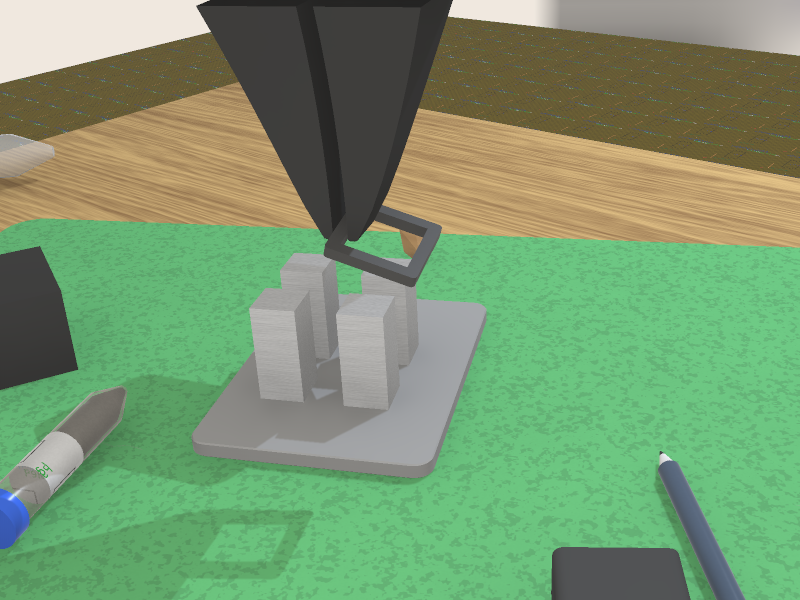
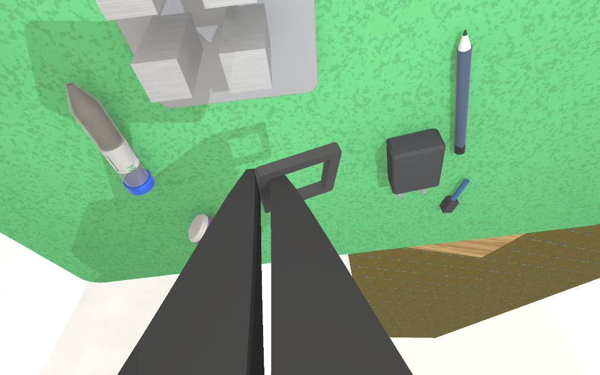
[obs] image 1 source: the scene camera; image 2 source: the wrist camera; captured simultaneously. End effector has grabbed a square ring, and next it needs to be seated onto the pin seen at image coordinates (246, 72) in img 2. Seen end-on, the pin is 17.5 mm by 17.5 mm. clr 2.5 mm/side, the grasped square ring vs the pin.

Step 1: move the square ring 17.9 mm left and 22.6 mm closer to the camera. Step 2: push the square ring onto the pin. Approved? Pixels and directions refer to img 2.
Not yet. Swing the square ring's tail end 18° left and 10° closer to the camera, pivoting on its leading end. Twist it 3° counterclockwise, as seen from its tail end. Then make that move, and push it straight on.
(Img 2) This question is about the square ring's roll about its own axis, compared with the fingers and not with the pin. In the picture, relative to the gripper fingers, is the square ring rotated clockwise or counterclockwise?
It's rotated clockwise.
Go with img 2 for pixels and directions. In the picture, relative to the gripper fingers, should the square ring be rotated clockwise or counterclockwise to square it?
It should be rotated counterclockwise.
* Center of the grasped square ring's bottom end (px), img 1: (382, 245)
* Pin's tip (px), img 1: (365, 305)
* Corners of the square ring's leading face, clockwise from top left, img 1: (354, 205), (440, 235), (413, 289), (321, 256)
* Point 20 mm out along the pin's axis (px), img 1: (362, 254)
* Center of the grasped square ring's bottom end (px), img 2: (296, 175)
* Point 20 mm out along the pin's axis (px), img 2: (245, 104)
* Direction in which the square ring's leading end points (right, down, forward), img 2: [-0.37, -0.83, 0.42]
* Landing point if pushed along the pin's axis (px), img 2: (291, 116)
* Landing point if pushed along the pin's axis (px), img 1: (388, 340)
